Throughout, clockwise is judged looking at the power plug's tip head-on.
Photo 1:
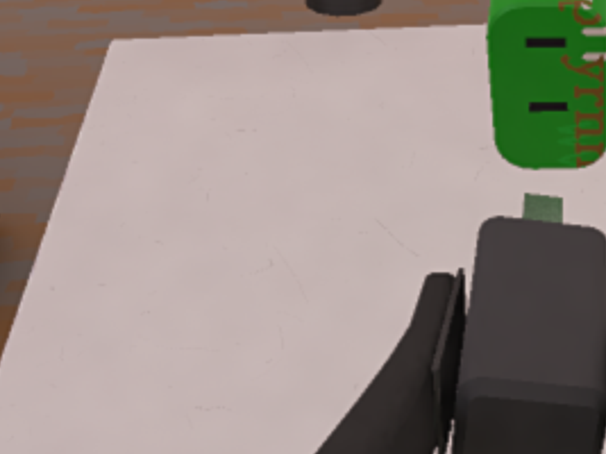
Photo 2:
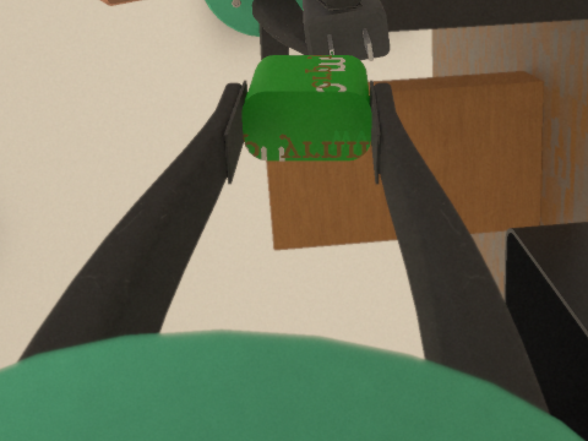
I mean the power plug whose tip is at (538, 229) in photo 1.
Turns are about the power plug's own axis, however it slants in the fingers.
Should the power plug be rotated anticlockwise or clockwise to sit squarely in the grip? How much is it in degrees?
Clockwise, 9°
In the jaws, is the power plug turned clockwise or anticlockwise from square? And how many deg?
Anticlockwise, 9°
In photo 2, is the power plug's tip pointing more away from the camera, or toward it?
Toward
